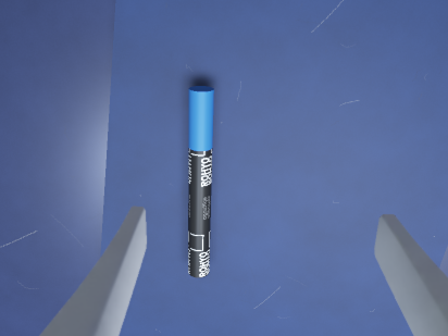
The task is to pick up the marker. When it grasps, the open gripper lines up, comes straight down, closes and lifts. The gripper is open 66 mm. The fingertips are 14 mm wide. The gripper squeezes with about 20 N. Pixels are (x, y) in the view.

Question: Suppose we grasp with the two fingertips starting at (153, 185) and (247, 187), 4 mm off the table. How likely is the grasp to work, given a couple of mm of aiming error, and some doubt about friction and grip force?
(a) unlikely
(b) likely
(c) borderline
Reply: b
